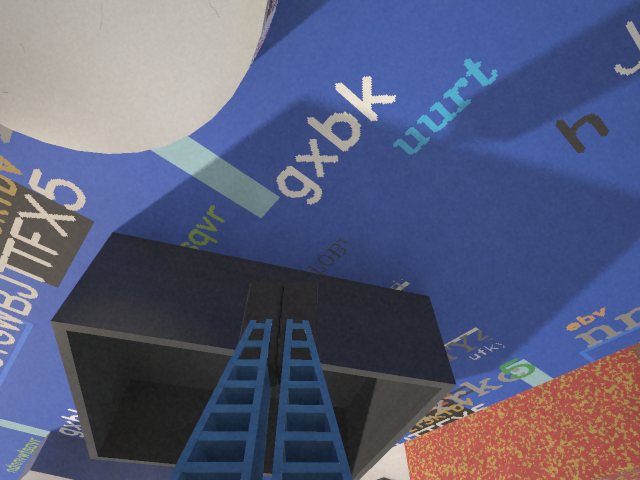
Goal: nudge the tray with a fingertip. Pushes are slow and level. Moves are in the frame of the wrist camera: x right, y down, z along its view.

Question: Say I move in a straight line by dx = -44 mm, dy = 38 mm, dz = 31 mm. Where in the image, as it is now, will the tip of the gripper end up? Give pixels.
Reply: (186, 373)

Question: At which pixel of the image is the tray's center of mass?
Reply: (256, 367)

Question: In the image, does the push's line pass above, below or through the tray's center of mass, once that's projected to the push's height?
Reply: Above it

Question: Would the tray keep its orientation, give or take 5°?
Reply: No
